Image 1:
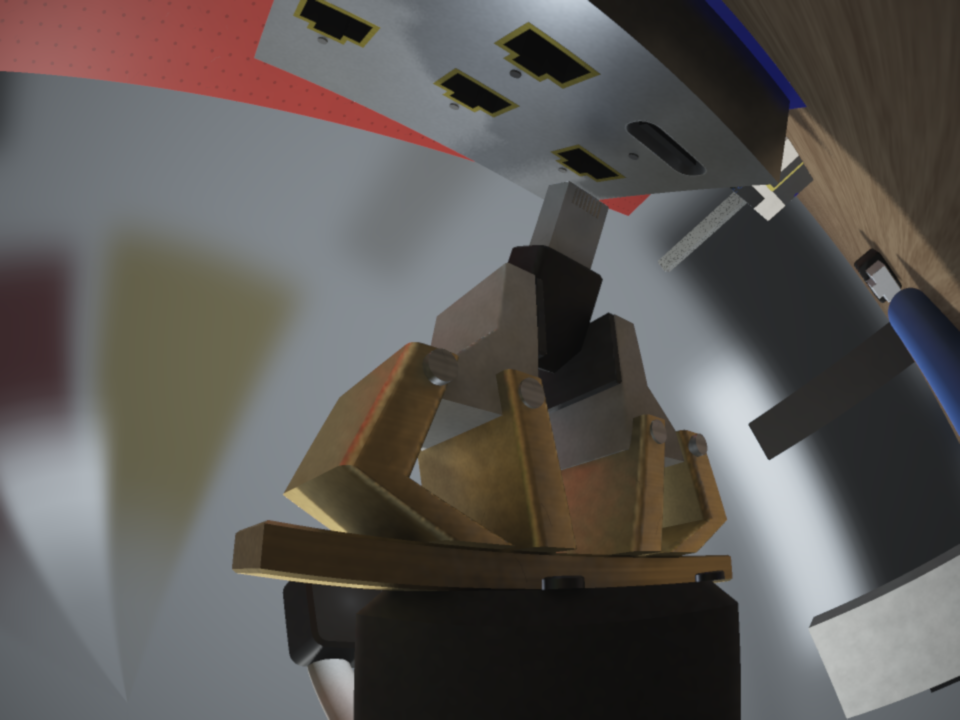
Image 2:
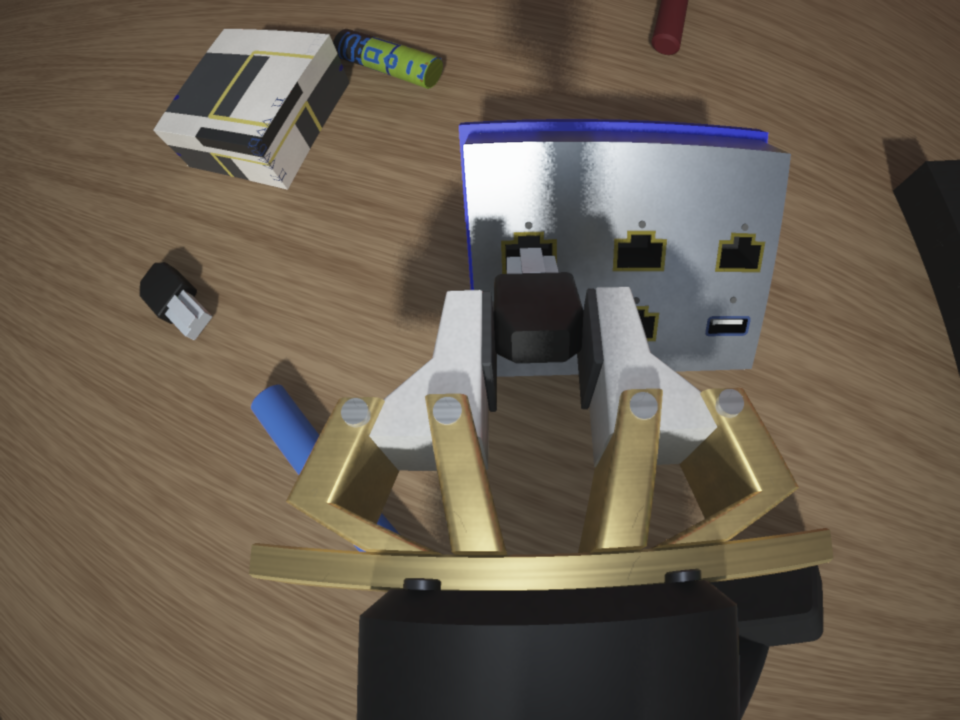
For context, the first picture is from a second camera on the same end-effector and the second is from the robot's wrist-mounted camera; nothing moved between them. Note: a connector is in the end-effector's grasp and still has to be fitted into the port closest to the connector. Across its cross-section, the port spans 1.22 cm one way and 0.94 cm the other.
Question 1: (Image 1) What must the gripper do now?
It's lined up and straight, so guide it straight in.

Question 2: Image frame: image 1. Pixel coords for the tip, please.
(579, 195)

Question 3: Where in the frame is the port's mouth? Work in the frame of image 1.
(588, 164)

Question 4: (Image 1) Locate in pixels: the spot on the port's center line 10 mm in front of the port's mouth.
(575, 205)

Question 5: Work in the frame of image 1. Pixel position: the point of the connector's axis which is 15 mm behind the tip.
(558, 261)

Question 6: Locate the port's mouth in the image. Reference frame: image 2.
(529, 256)

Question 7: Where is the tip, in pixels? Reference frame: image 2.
(530, 268)

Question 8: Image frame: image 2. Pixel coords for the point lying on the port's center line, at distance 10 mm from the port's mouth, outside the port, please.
(531, 271)

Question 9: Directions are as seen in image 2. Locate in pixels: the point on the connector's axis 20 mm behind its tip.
(535, 305)

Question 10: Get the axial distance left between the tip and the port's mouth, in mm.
7.5

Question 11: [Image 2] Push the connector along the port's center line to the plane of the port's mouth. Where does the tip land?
(529, 257)

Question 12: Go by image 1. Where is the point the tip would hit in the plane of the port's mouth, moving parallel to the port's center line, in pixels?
(588, 164)

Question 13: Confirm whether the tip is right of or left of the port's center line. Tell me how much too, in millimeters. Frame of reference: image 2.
0.0 mm
